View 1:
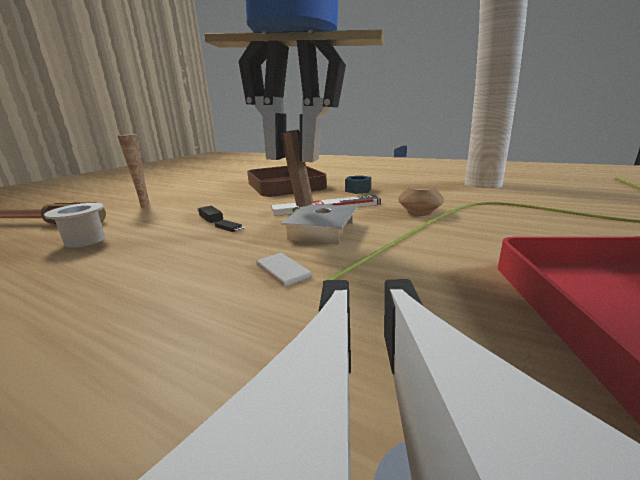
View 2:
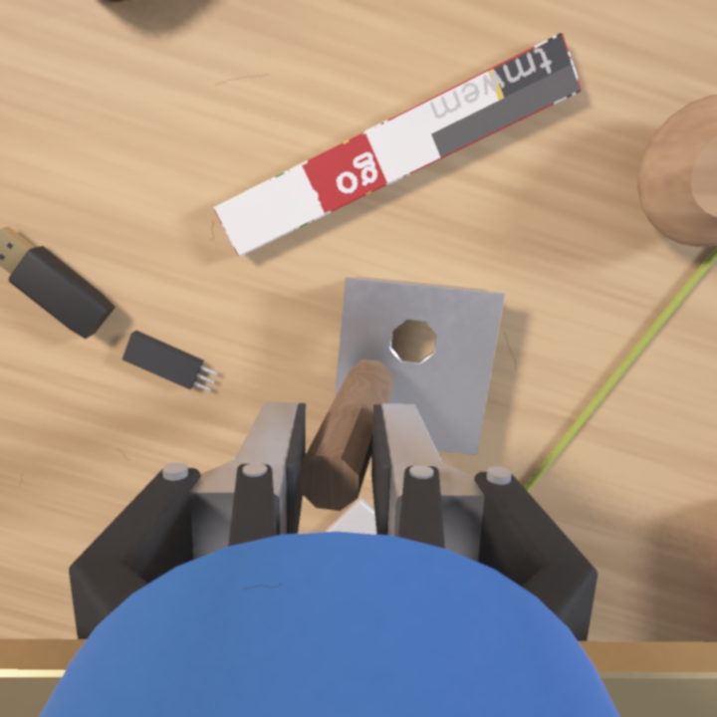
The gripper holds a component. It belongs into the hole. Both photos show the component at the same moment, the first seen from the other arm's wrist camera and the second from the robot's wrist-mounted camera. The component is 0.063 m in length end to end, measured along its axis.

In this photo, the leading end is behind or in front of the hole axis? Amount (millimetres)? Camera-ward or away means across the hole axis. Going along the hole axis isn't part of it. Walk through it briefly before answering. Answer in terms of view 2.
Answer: View 2: leading end at (370, 380), hole at (413, 341)
View 1: leading end at (304, 204), hole at (323, 210)
Let g be the gap along the axis, d the offset away from view 2's camera, and s the offset to the right in view 2
s ≈ -14.7 mm
In view 2 it looks 10.4 mm out along the axis: 0.29 g + 0.95 d + 0.12 s = 10.4
In view 1 it looks 6.5 mm out along the axis: 0.96 g - 0.29 d - 0.05 s = 6.5
Solving: g = 9.0 mm, d = 10.0 mm
Answer: behind, 10.0 mm

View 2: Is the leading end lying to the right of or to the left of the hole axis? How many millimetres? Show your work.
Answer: Leading end at (370, 380), hole at (413, 341)
Gap along the axis ≈ 9.1 mm
Pushed straight in, it lands at (371, 371)
Its miss has a component of 43.3 px to the left
Scale that way ≈ 2.94 px/mm
Offset = 43.3 / 2.94 = 14.7 mm
Answer: left, 14.7 mm

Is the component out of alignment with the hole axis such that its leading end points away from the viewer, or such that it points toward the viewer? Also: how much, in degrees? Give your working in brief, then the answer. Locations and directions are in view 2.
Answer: Leading end at (370, 380)
50 mm back along its center line: (339, 456)
If it were straight, that would be at (366, 449)
The difference has a component of 7.2 px away from the viewer
At about 3.59 px/mm, that's 7.2 / 3.59 = 2.0 mm
Its tail end leans asin(2.0 / 50) = 2° that way, so its leading end points toward the viewer
Answer: toward, 2°

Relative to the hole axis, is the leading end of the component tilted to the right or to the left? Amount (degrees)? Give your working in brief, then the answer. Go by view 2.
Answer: Leading end at (370, 380)
50 mm back along its center line: (339, 456)
If it were straight, that would be at (366, 449)
The difference has a component of 27.5 px to the left
At about 3.96 px/mm, that's 27.5 / 3.96 = 6.9 mm
Its tail end leans asin(6.9 / 50) = 8° that way, so its leading end points to the right
Answer: right, 8°
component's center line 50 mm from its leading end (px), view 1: (292, 147)
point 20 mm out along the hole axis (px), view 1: (322, 189)
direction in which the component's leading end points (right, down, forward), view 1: [0.18, 0.90, 0.39]
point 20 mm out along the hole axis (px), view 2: (416, 360)
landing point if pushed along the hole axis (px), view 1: (305, 213)
